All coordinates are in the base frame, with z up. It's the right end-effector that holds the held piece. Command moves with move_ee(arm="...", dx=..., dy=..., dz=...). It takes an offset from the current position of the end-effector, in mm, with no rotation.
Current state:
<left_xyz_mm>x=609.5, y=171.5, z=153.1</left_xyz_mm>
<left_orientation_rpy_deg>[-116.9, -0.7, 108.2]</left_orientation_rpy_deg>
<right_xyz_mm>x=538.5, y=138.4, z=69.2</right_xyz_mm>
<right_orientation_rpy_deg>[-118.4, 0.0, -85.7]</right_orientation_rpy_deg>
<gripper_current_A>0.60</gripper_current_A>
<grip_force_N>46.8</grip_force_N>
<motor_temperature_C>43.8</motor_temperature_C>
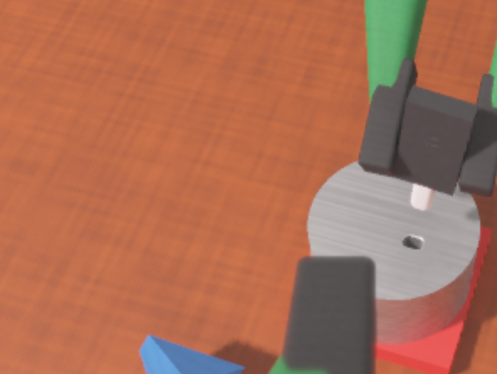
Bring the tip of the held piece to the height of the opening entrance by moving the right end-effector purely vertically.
move_ee(arm="right", dx=0.0, dy=0.0, dz=-17.5)

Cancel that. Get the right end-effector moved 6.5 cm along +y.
move_ee(arm="right", dx=0.0, dy=65.0, dz=0.0)
